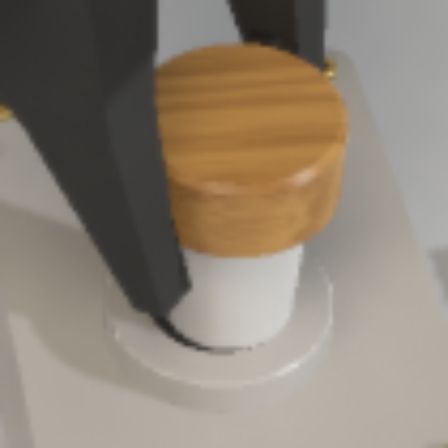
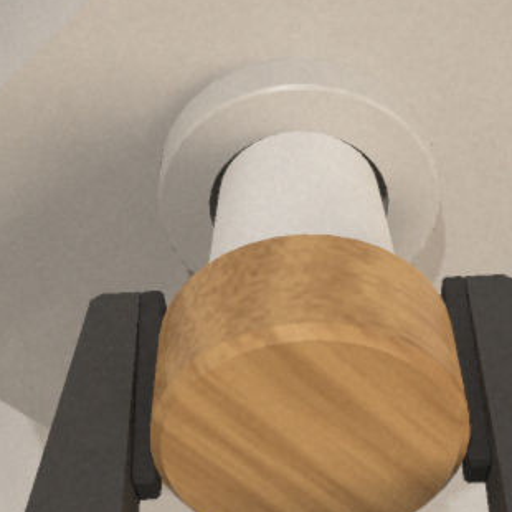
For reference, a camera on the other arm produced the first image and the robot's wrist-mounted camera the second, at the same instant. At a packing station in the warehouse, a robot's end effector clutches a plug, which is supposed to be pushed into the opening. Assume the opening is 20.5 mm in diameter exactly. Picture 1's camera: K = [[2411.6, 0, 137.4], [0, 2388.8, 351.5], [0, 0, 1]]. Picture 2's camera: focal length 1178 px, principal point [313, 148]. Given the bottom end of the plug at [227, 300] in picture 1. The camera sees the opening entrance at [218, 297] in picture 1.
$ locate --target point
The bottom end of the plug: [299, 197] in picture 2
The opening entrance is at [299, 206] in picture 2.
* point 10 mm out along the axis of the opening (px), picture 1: [221, 249]
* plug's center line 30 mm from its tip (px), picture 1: [236, 149]
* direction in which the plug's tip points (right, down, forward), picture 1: [-0.01, 0.64, 0.77]
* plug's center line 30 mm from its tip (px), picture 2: [308, 392]
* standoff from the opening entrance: 0.2 mm
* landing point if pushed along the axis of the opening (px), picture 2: [299, 196]
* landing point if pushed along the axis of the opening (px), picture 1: [227, 301]

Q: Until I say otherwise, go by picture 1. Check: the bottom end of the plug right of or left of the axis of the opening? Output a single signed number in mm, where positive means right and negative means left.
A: 1.3

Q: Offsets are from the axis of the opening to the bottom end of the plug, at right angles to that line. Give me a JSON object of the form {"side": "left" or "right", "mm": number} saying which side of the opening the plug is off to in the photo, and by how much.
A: {"side": "right", "mm": 1.3}

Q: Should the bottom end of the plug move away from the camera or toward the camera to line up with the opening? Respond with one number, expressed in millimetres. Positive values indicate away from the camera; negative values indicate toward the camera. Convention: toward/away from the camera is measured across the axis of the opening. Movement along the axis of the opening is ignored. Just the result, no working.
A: 0.7

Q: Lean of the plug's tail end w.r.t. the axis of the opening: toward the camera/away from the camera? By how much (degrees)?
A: 0 degrees

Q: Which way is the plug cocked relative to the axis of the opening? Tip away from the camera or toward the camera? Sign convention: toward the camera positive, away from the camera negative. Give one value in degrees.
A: 0
